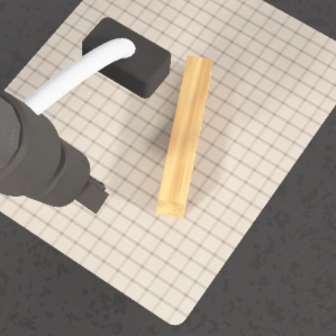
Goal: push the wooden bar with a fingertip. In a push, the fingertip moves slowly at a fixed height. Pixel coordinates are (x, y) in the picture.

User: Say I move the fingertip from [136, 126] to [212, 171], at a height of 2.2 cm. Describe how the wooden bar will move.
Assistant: It slides, and turns counterclockwise by about 35° (seen from above).
